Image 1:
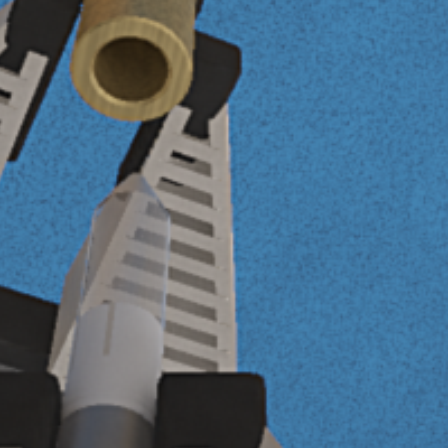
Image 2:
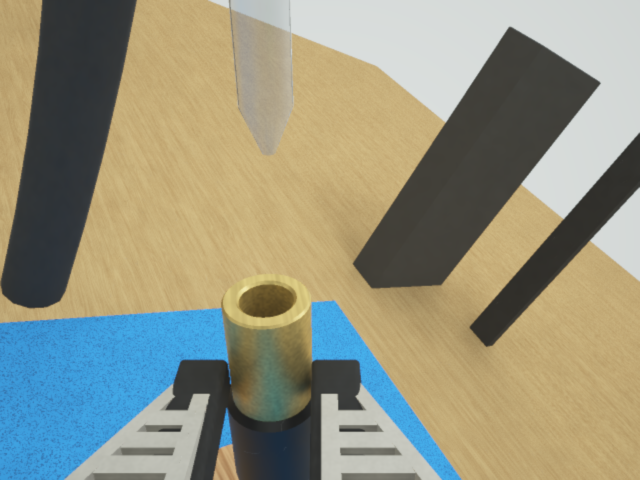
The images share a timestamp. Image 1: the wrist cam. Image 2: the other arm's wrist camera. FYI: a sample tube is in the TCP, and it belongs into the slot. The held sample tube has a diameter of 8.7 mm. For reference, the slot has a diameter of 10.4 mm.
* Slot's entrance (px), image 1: (130, 71)
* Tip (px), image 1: (136, 181)
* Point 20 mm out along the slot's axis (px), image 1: (119, 154)
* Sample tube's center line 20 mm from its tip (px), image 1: (123, 297)
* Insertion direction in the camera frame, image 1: [0.00, -0.52, 0.85]
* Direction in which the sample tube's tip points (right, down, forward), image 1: [0.00, -0.52, 0.85]
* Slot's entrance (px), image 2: (266, 298)
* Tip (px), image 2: (268, 153)
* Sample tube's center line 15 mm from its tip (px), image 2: (263, 58)
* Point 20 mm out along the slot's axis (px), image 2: (259, 202)
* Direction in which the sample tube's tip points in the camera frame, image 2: [0.01, 0.86, 0.51]
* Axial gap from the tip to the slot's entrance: 27.8 mm
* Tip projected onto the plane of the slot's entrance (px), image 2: (276, 289)
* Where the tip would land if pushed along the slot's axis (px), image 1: (149, 61)
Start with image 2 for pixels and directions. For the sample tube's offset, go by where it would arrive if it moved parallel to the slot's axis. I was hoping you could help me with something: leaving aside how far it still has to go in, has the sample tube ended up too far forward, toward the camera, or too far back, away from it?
back
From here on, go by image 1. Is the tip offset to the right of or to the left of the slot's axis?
Right
